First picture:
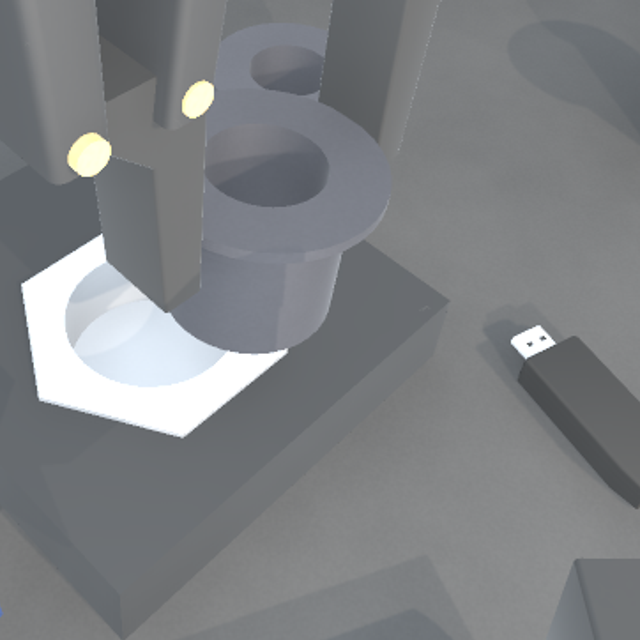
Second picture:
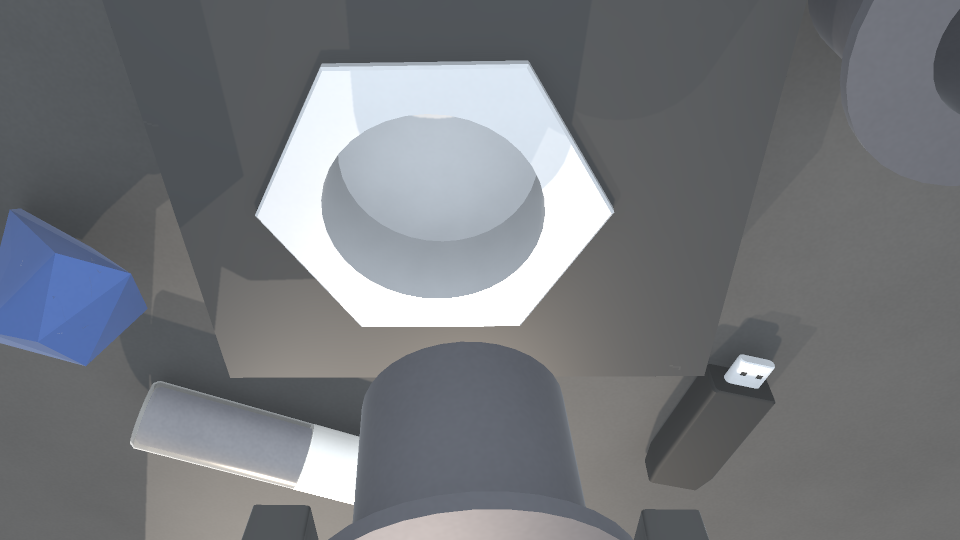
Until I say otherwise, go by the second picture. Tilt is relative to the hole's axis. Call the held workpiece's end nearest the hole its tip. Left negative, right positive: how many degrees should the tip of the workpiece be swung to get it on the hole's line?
3.9°
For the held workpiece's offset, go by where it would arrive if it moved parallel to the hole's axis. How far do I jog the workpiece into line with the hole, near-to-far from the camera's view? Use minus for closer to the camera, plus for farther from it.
-19.4 mm
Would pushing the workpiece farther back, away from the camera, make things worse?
Yes
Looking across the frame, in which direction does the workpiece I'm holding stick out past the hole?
To the right.
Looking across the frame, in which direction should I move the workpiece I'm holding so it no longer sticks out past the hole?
To the left.
